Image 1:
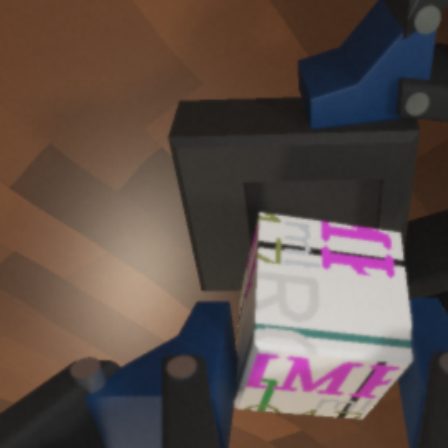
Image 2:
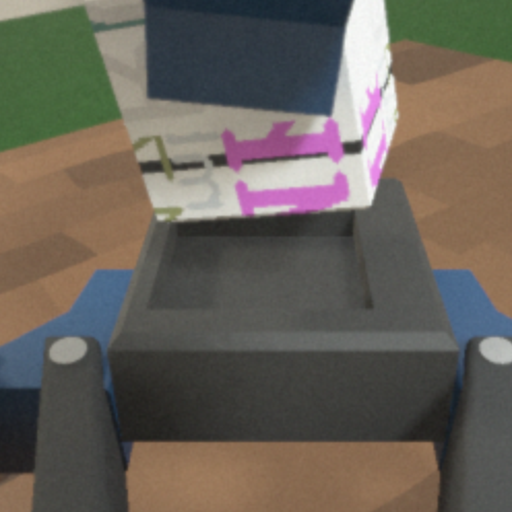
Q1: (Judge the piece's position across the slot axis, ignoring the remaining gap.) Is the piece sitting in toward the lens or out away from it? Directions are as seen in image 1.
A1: in

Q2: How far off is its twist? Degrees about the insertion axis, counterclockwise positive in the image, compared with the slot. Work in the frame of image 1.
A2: -14

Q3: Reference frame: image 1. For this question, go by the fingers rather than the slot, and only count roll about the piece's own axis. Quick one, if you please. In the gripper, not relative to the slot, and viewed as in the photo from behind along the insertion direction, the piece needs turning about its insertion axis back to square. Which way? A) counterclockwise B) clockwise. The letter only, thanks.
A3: A

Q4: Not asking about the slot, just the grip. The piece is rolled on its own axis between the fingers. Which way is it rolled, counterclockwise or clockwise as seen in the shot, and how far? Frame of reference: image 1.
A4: Clockwise, 14°

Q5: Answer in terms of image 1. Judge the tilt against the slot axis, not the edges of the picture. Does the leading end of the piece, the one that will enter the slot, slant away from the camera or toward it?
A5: toward
